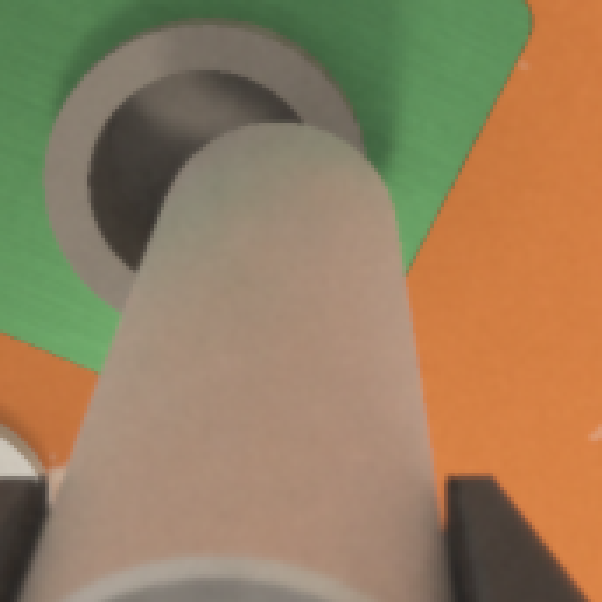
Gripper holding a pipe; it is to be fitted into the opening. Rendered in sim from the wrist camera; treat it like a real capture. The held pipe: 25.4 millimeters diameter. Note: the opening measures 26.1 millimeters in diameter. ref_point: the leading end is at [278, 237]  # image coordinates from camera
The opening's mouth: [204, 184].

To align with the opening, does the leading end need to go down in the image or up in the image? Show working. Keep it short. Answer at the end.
Leading end at [278, 237], opening at [204, 184]
Gap along the axis ≈ 7.6 mm
Pushed straight in, it lands at [280, 218]
Its miss has a component of 34.3 px down in the image
Scale that way ≈ 8.67 px/mm
Offset = 34.3 / 8.67 = 4.0 mm
So: up

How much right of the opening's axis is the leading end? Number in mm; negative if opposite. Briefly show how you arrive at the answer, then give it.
Leading end at [278, 237], opening at [204, 184]
Gap along the axis ≈ 7.6 mm
Pushed straight in, it lands at [280, 218]
Its miss has a component of 75.2 px right
Scale that way ≈ 9.03 px/mm
Offset = 75.2 / 9.03 = 8.3 mm
So: 8.3
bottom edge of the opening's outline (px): [207, 295]
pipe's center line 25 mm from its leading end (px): [271, 311]
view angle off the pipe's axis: 16°
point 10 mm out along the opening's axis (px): [197, 207]
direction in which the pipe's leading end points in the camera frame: [0.00, -0.48, 0.88]
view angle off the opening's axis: 15°
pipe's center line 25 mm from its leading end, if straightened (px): [271, 311]
